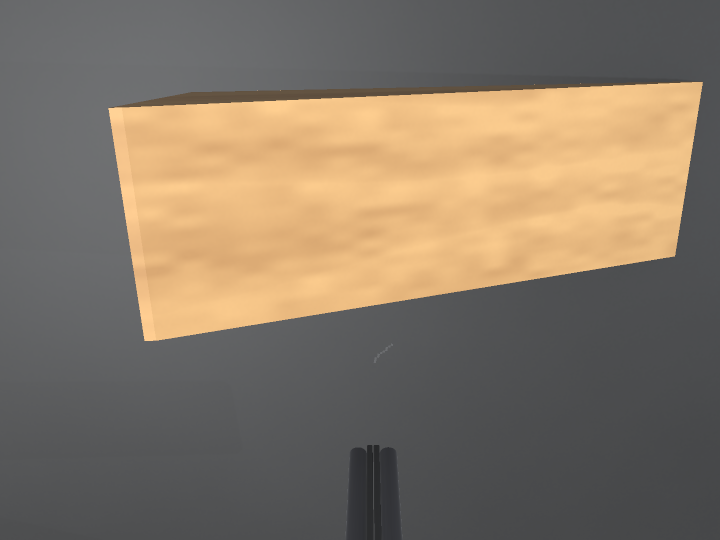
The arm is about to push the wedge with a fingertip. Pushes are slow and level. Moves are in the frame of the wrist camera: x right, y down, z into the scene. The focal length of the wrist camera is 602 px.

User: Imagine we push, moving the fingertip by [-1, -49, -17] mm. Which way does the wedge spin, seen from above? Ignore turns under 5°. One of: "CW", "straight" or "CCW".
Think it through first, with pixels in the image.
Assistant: The push goes from [373, 483] to [369, 259].
In the image, it goes mostly up.
The center of mass is at [369, 190]. Projected to the push's height, it's at [369, 201].
The push's line passes through the center of mass.
Pushing up, through the center of mass, slides it with almost no turn.
Answer: straight
